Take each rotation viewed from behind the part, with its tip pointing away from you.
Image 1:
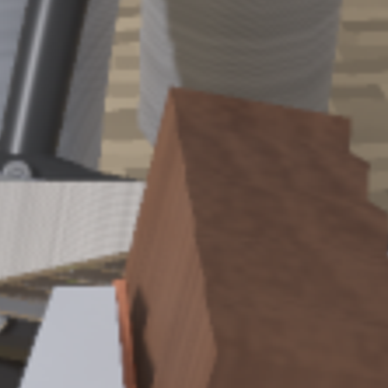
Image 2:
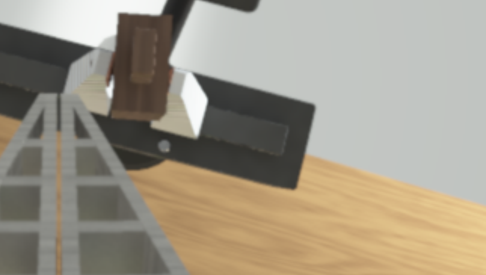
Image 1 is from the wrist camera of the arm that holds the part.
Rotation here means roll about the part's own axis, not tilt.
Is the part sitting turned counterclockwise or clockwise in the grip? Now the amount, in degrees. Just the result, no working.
10.5° clockwise
